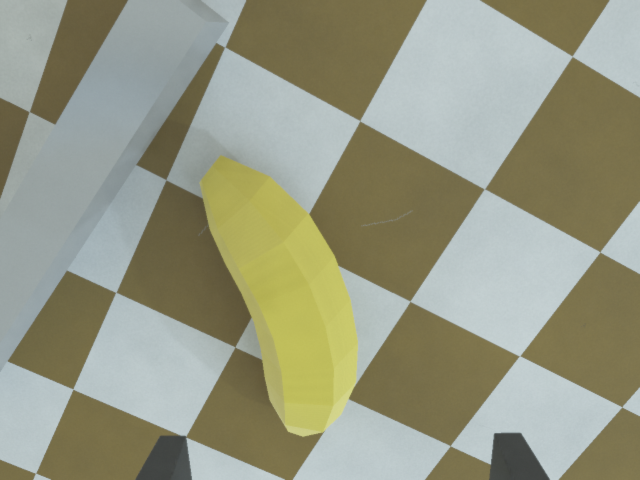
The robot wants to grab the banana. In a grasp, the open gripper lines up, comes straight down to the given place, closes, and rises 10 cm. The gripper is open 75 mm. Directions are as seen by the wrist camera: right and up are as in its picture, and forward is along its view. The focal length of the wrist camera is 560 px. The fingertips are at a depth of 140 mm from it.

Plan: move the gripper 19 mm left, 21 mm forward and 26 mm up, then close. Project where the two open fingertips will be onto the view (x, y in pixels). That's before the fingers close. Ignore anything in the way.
(142, 344) and (403, 340)

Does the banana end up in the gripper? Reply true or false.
false

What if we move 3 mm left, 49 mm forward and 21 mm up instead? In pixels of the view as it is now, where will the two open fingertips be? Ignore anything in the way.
(215, 344) and (437, 341)

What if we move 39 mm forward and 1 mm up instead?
(218, 414) and (453, 412)

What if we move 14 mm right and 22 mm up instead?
(244, 376) and (545, 373)

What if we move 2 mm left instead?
(182, 464) and (483, 462)

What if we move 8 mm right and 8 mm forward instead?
(226, 453) and (512, 451)
